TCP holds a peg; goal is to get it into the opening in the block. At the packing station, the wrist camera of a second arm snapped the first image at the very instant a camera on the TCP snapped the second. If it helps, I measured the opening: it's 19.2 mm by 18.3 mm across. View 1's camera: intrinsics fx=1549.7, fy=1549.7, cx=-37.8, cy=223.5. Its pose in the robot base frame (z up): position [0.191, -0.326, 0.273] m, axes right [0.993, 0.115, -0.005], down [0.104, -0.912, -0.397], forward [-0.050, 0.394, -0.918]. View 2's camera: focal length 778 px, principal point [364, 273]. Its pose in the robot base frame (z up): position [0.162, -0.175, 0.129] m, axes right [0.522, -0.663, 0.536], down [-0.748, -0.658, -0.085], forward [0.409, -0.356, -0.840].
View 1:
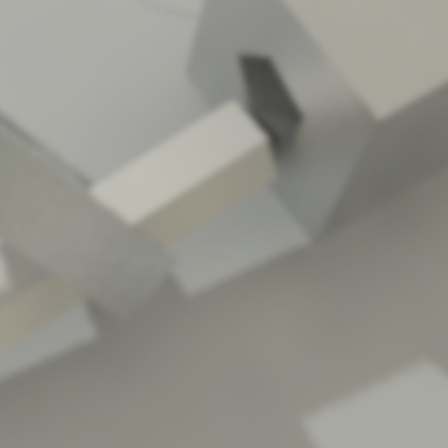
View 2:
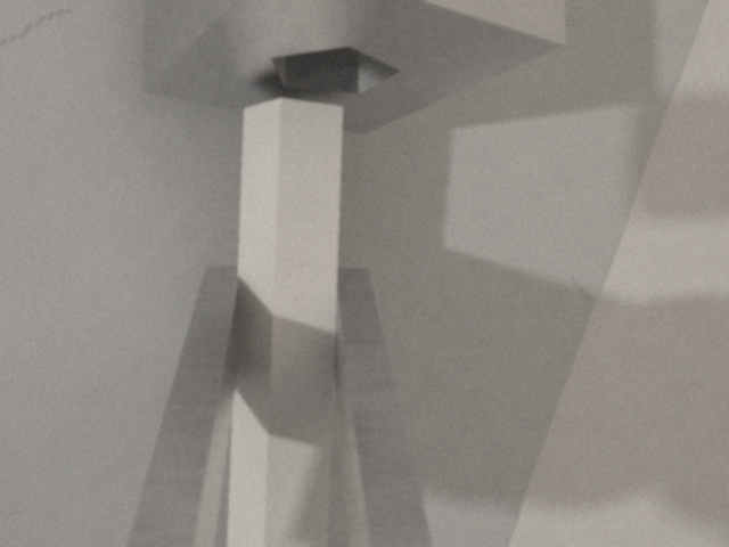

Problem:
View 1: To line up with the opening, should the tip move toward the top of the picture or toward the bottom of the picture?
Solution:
Up
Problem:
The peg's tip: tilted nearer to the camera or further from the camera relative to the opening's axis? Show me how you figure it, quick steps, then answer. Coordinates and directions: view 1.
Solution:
If it were straight, the peg would be seen about 68° from end-on
It's seen about 72° from end-on
Its back end leans 72 - 68 = 4° further from the camera, so its tip points nearer to the camera
=> Nearer
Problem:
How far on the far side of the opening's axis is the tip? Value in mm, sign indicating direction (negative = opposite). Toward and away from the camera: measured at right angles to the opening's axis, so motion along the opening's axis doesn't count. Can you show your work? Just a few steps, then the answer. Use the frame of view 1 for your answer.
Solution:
View 1: tip at [249, 139], opening at [270, 96]
View 2: tip at [297, 111], opening at [332, 72]
Let g be the gap along the axis, d the offset away from view 1's camera, and s the offset downward in view 1
s ≈ 4.8 mm
In view 1 it looks 6.9 mm out along the axis: 0.92 g + 0.4 d = 6.9
In view 2 it looks -5.5 mm across the axis (right is positive): -0.75 d + 0.67 s = -5.5
Solving: g = 2.4 mm, d = 11.6 mm
=> +11.6
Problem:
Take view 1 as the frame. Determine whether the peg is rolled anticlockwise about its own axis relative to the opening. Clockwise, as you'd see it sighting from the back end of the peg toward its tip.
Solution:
Yes
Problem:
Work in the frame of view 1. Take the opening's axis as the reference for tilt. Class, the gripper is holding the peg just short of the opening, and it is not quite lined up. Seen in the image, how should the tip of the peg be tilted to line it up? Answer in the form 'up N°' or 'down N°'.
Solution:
down 3°
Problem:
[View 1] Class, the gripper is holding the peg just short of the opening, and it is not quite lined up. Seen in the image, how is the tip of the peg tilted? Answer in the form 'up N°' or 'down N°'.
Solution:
up 3°
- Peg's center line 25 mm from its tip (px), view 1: [136, 210]
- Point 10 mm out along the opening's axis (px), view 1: [223, 122]
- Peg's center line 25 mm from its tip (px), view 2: [292, 265]
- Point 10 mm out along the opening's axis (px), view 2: [331, 138]
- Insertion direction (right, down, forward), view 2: [0.01, -0.99, 0.11]
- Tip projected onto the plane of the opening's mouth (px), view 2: [298, 97]
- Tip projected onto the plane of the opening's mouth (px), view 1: [260, 133]
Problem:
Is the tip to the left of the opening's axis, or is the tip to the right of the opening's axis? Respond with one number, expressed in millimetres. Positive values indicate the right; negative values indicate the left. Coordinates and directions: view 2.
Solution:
-5.3
